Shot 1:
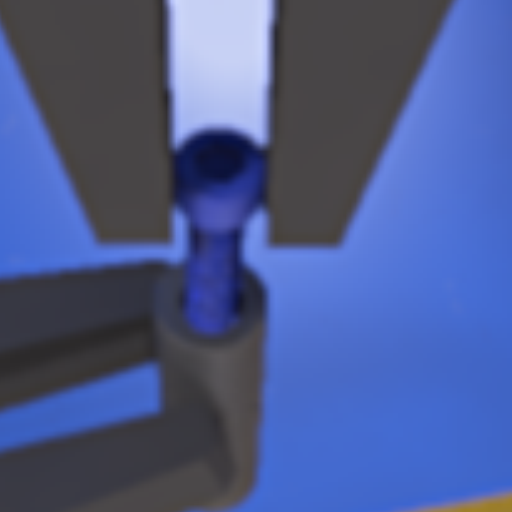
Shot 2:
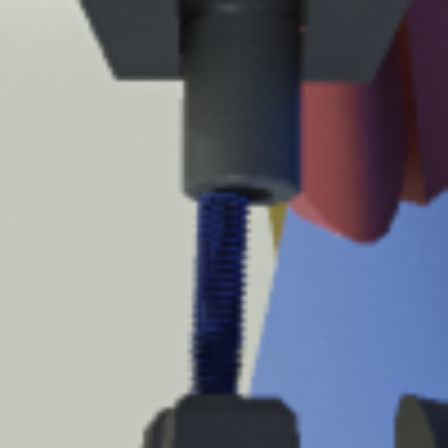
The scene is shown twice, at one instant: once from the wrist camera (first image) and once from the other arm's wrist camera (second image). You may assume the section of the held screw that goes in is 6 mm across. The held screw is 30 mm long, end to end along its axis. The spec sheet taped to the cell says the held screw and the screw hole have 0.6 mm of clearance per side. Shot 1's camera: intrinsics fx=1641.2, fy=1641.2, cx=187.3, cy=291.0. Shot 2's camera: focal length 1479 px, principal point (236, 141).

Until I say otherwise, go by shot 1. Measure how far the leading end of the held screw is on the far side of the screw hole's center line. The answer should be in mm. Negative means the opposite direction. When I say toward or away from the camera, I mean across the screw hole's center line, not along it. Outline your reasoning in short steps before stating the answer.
Shot 1: tip at (211, 312), screw hole at (211, 300)
Shot 2: tip at (223, 199), screw hole at (240, 194)
Let g be the gap along the axis, d the offset away from shot 1's camera, and s the offset to the right in shot 1
s ≈ 0.0 mm
In shot 1 it looks -1.3 mm out along the axis: 0.5 g + 0.86 d = -1.3
In shot 2 it looks 0.5 mm out along the axis: 0.97 g + 0.04 d + 0.23 s = 0.5
Solving: g = 0.6 mm, d = -1.9 mm
So: -1.9
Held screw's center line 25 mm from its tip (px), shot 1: (218, 189)
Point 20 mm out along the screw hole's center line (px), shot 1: (211, 200)
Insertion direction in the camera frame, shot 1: [0.01, 0.51, 0.86]
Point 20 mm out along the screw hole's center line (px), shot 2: (238, 382)
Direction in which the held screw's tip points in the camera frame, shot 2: [0.04, -0.97, 0.25]
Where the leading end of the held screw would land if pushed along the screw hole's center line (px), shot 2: (223, 193)
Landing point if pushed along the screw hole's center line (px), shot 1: (211, 314)
